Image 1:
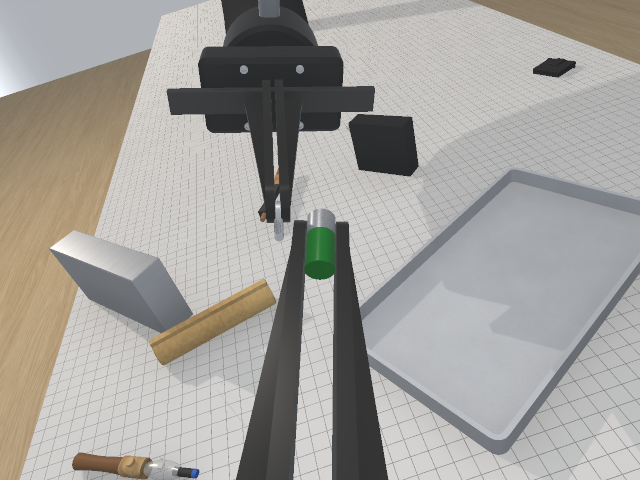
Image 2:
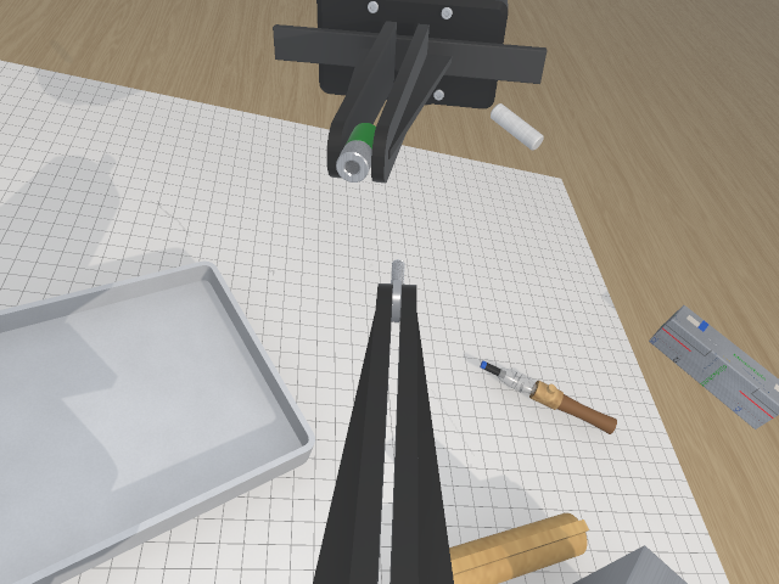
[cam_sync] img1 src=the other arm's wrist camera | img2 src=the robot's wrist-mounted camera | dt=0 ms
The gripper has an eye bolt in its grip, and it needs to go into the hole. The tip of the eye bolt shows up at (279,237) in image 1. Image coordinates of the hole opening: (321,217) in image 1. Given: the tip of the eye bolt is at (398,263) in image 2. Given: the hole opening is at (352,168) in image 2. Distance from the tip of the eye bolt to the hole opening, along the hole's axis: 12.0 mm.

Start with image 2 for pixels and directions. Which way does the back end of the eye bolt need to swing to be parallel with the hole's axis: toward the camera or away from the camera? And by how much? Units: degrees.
6° toward
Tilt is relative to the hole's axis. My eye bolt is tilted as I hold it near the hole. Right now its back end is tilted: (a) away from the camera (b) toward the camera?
a
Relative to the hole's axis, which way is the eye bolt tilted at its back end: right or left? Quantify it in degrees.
9° right
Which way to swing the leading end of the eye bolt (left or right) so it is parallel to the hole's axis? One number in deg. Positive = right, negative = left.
+9
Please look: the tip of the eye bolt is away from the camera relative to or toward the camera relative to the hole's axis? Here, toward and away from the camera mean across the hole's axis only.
away
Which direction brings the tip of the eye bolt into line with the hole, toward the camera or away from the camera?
toward
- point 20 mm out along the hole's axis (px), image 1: (322,181)
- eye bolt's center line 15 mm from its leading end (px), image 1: (278,216)
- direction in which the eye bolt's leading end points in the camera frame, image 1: [0.09, 0.63, -0.77]
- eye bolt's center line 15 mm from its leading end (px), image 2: (396,299)
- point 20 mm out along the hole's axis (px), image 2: (337,199)
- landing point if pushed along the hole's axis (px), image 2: (403,242)
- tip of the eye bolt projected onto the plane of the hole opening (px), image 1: (276,260)
